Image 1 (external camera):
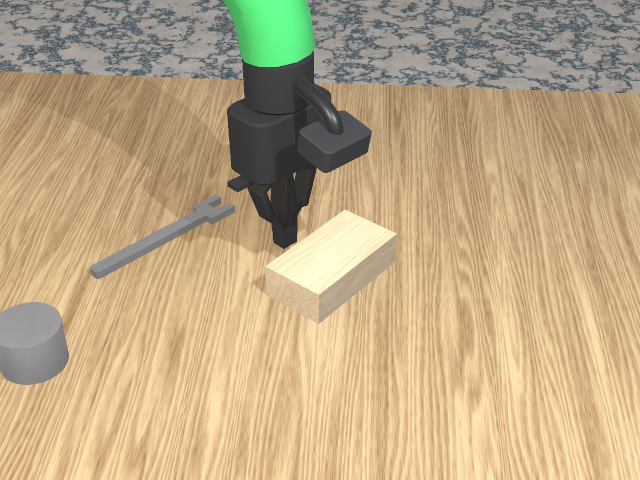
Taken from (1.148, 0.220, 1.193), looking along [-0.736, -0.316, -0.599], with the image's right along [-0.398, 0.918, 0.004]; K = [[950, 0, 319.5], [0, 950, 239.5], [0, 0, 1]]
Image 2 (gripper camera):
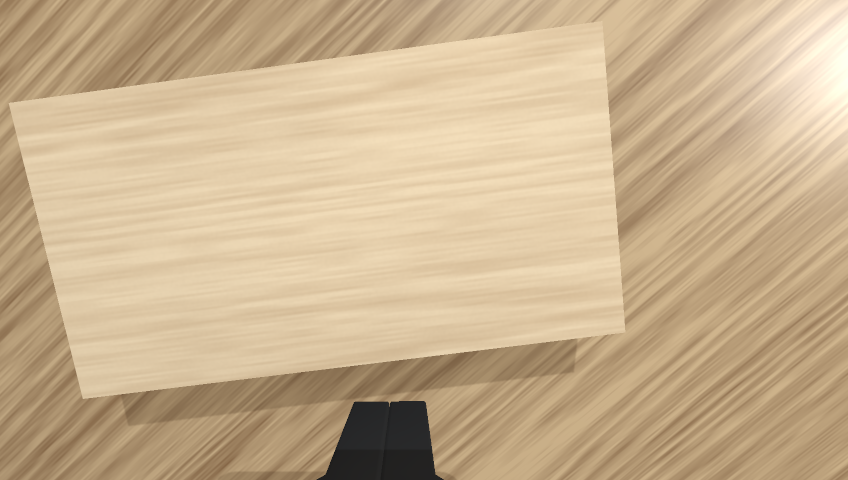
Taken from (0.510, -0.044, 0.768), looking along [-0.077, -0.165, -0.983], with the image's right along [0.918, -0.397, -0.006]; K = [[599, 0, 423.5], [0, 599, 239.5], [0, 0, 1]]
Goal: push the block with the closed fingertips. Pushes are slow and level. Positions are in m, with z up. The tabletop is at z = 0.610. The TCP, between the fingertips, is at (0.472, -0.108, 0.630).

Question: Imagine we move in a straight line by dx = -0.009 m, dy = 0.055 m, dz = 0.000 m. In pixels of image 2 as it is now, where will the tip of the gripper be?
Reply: (261, 244)

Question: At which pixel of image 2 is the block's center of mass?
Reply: (339, 210)

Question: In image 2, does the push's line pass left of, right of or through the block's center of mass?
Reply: Left of it

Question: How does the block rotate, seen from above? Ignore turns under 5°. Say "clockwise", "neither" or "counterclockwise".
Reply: clockwise
